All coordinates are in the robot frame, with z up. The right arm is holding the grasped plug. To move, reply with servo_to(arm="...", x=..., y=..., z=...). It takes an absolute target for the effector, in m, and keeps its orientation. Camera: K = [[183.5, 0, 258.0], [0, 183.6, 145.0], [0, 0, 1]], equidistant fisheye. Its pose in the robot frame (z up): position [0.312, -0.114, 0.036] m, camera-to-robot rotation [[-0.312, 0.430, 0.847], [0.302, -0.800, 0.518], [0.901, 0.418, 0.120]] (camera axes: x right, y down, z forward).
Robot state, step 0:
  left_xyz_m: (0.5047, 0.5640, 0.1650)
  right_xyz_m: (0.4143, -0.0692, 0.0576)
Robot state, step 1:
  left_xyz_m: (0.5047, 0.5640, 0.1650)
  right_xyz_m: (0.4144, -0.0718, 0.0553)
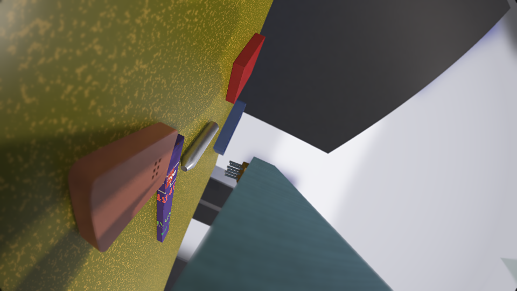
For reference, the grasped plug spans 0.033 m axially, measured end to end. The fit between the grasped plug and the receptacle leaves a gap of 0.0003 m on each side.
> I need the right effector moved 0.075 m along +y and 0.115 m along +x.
servo_to(arm="right", x=0.5294, y=0.0032, z=0.0553)
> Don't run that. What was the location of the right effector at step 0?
(0.4143, -0.0692, 0.0576)
